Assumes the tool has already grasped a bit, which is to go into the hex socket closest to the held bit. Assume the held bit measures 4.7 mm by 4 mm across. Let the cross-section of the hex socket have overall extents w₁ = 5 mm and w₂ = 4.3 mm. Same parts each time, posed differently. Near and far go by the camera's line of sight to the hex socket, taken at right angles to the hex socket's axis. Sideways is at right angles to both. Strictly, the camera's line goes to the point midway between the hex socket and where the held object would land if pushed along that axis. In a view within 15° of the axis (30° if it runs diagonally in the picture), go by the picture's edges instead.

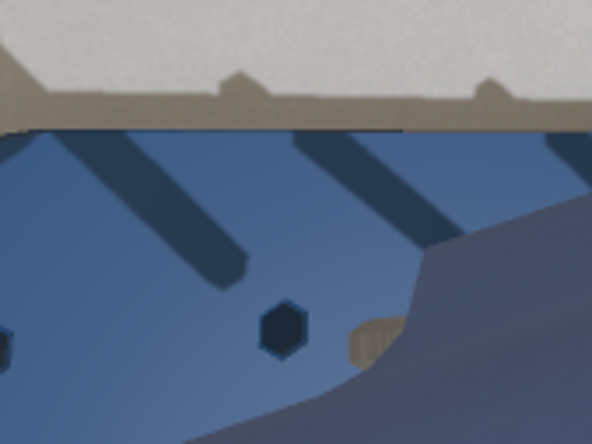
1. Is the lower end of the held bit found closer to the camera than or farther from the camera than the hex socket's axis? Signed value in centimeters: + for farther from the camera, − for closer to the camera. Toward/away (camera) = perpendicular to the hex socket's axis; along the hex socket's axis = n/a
0.24
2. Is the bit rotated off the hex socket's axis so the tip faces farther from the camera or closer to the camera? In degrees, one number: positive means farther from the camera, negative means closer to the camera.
6
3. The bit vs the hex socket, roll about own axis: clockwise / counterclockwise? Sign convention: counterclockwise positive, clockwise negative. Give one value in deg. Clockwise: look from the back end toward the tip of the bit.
-1
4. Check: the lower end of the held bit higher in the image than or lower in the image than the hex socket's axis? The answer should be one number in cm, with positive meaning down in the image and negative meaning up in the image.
-0.10
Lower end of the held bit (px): (367, 346)
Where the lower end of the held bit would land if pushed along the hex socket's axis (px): (309, 326)

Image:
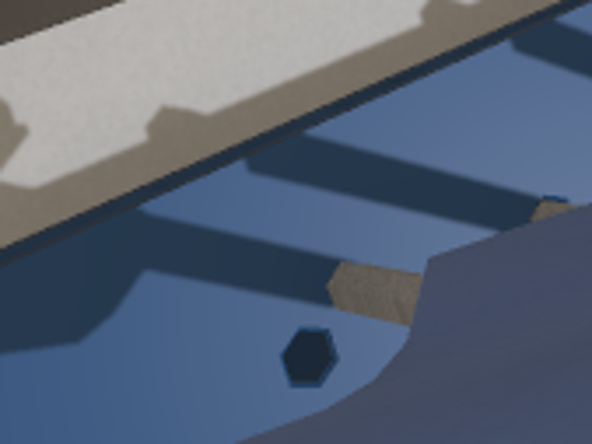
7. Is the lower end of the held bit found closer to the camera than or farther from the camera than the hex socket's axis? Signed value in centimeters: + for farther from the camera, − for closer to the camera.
0.14
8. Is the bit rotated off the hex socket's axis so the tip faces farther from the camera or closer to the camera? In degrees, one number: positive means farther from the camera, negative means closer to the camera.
1
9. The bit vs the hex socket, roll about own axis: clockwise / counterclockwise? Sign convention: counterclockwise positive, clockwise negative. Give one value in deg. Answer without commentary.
3
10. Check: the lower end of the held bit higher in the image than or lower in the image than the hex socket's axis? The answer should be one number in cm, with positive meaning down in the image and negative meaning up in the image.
-0.68
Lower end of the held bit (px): (348, 285)
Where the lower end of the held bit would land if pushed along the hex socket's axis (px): (347, 285)
